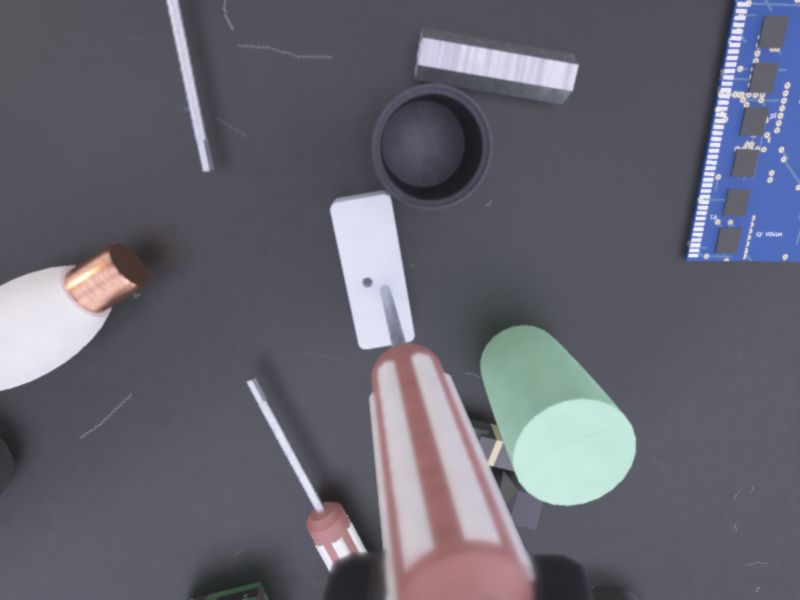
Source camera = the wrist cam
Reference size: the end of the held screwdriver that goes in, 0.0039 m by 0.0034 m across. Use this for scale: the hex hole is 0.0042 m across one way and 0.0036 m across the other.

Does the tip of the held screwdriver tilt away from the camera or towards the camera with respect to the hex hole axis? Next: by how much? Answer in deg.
Away, 1 deg
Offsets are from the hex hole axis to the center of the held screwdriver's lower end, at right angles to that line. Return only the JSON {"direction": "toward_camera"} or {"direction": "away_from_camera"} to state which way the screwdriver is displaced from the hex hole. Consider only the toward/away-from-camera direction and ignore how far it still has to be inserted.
{"direction": "away_from_camera"}
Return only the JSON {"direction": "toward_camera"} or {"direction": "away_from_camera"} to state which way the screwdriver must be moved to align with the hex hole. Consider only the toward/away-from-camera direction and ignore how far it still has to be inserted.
{"direction": "toward_camera"}
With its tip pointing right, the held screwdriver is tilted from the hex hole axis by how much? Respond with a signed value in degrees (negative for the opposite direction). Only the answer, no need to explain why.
-4
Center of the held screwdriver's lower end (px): [385, 289]
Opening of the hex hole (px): [367, 282]
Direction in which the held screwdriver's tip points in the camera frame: [-0.11, -0.30, 0.95]
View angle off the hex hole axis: 17 deg
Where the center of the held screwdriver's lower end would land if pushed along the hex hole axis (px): [385, 289]
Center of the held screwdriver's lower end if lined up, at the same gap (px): [367, 282]
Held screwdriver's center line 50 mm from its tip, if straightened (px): [387, 346]
